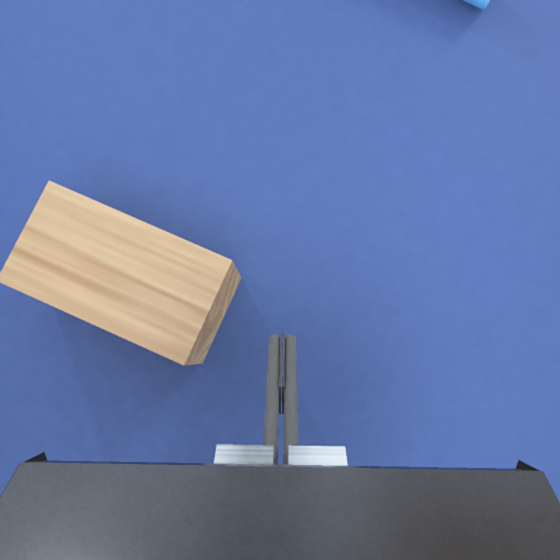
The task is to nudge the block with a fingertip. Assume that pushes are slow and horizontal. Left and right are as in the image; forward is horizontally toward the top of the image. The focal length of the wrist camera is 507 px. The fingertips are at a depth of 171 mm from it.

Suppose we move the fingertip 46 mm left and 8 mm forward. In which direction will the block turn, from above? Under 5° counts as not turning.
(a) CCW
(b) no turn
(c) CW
c

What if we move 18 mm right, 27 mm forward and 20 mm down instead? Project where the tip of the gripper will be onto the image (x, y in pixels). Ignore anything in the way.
[330, 275]

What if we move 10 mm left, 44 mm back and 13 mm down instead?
[252, 473]
